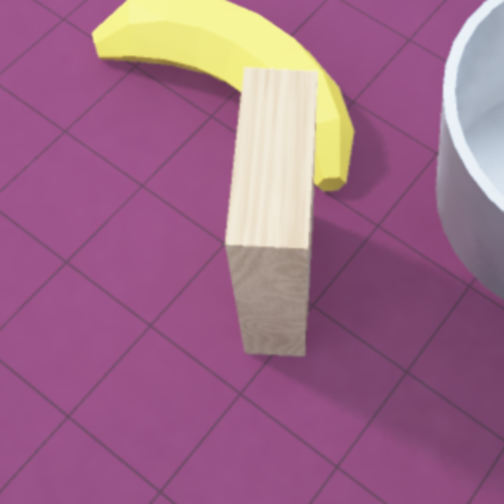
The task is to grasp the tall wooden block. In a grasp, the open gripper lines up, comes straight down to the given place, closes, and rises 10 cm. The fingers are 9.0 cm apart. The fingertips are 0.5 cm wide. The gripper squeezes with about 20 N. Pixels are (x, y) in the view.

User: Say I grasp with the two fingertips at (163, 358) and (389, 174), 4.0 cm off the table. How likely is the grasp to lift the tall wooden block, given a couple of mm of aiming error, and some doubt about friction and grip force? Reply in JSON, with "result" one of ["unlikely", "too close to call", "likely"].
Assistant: {"result": "likely"}
